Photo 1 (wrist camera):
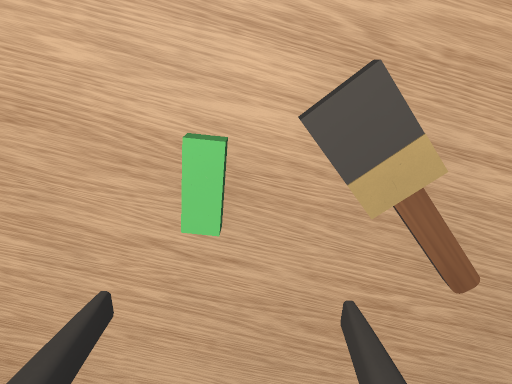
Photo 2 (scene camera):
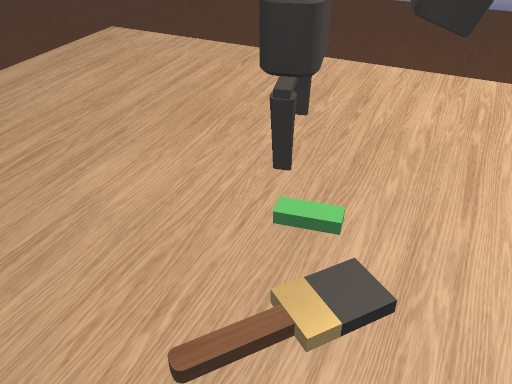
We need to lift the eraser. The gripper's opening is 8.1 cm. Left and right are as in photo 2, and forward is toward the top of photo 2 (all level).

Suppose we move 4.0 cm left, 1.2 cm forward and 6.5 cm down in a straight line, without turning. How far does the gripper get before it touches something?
All the way
